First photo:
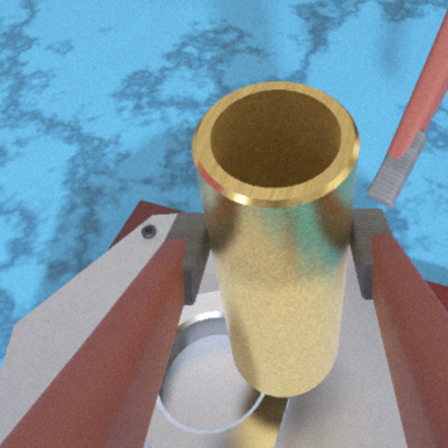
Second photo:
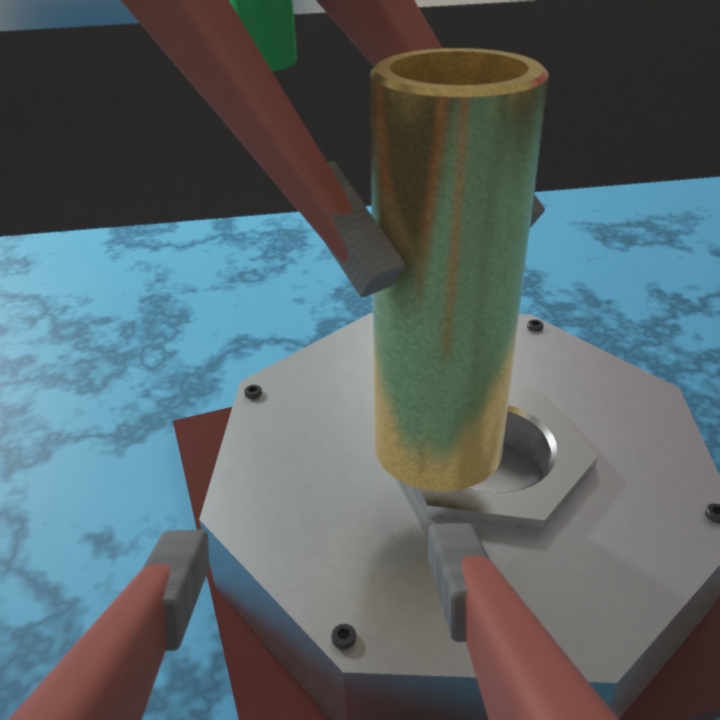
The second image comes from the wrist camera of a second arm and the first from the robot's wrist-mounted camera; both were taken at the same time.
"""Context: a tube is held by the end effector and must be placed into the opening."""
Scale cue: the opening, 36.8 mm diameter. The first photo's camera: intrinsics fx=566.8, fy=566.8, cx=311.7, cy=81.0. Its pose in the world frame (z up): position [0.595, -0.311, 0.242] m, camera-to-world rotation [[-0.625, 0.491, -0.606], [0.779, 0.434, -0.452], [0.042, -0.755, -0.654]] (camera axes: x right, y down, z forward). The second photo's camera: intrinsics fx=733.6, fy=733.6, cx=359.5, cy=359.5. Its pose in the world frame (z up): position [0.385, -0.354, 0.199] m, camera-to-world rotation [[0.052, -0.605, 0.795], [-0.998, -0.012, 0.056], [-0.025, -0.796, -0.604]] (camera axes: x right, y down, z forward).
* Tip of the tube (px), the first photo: (285, 339)
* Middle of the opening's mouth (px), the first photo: (212, 367)
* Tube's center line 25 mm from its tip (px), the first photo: (283, 302)
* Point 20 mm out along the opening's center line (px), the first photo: (207, 340)
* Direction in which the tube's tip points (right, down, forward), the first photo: [-0.01, 0.74, 0.68]
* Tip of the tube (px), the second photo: (437, 445)
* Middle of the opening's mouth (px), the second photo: (490, 444)
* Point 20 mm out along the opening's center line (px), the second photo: (495, 393)
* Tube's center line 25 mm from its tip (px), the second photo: (441, 371)
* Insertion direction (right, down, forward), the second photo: [0.02, 0.80, 0.60]
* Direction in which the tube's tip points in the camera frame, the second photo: [0.02, 0.82, 0.57]
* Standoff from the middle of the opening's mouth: 16 mm
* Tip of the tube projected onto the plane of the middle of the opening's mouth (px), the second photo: (435, 485)
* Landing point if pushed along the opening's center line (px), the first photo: (284, 359)
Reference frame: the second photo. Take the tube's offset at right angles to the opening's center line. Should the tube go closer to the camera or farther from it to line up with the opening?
Farther
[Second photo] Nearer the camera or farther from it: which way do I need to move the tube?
Farther from it.
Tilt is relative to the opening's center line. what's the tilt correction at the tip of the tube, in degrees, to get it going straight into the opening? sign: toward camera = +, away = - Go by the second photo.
-2.3°
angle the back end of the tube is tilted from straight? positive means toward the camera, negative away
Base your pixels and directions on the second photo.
-2.3°
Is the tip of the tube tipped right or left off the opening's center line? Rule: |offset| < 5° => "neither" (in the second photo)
neither
